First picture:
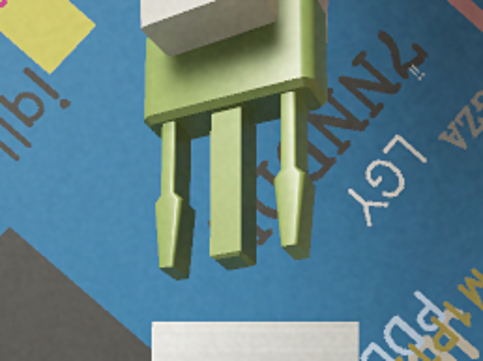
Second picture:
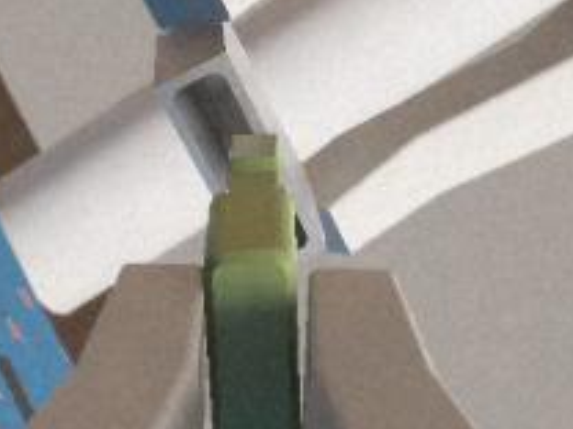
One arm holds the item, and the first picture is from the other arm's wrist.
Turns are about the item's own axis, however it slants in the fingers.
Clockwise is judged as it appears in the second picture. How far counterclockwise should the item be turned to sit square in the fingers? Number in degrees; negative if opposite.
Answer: -4
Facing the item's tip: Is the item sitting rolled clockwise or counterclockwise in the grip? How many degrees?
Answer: clockwise, 4°
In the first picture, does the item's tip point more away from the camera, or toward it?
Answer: toward
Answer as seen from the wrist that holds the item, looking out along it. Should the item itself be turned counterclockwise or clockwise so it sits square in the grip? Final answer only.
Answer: clockwise
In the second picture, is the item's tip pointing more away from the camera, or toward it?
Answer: away
